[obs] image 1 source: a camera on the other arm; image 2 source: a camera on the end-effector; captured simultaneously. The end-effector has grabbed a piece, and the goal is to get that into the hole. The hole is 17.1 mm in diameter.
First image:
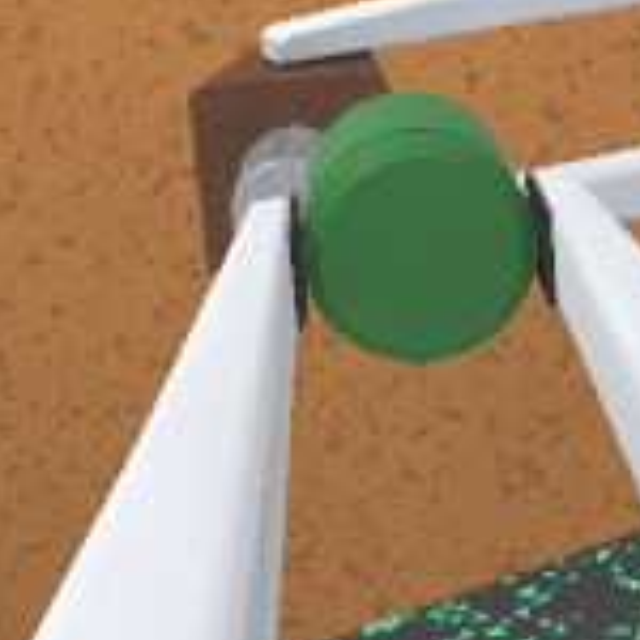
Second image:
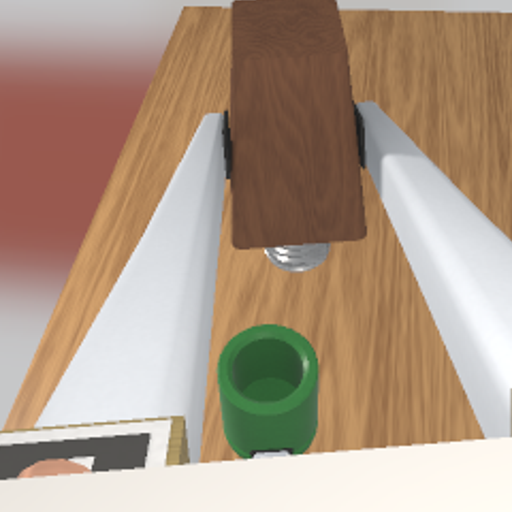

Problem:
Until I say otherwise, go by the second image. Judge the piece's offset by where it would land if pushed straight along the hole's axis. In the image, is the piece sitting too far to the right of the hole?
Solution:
Yes
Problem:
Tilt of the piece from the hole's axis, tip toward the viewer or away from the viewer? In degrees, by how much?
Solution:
away, 2 deg
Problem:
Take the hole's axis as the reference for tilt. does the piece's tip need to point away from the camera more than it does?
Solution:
no
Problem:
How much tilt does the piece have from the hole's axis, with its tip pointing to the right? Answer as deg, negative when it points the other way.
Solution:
1
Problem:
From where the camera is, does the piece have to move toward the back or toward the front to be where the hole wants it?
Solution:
front
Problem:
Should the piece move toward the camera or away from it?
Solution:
toward
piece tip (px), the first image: (289, 215)
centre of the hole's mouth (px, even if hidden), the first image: (408, 191)
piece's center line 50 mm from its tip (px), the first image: (308, 119)
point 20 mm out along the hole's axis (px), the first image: (400, 149)
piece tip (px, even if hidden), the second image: (297, 246)
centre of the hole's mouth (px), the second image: (267, 366)
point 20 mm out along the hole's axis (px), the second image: (264, 312)
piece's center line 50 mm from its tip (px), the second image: (289, 80)
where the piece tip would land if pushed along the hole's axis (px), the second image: (298, 310)
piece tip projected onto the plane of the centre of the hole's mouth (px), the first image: (284, 272)
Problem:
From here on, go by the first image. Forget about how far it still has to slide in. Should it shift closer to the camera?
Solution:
Yes
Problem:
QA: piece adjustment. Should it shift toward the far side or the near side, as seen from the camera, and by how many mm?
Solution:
Near side, 9.3 mm
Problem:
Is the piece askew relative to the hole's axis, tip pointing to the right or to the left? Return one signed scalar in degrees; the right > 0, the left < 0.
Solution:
-2
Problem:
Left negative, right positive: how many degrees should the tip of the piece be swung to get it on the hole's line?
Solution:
2°
